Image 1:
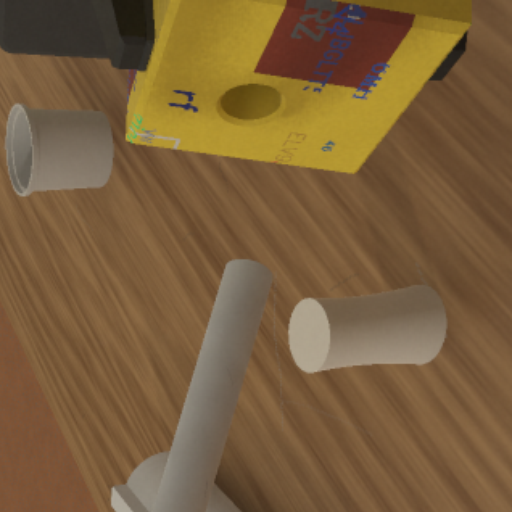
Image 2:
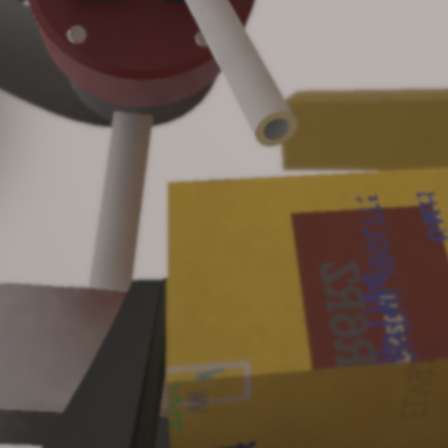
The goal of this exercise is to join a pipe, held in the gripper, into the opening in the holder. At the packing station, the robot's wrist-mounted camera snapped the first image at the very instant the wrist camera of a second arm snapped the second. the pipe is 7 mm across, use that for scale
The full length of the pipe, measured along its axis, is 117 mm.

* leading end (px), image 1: [249, 272]
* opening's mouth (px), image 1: [250, 105]
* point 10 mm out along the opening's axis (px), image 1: [249, 169]
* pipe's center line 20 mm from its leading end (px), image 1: [211, 400]
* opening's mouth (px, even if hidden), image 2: [296, 250]
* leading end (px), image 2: [276, 129]
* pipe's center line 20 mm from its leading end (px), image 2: [237, 57]
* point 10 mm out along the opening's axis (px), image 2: [288, 197]
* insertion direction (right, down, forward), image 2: [0.15, 0.57, -0.81]
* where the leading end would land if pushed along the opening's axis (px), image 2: [294, 261]
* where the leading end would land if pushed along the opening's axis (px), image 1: [253, 97]
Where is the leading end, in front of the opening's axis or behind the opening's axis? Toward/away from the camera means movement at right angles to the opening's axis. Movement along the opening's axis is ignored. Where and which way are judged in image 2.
behind
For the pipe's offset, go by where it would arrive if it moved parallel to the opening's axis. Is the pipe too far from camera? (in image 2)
Yes
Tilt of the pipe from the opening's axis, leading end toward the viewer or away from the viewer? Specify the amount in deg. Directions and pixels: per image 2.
away, 2 degrees
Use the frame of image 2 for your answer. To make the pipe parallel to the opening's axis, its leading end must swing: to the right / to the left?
left
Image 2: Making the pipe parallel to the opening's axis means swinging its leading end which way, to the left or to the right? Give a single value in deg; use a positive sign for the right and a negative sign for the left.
-14
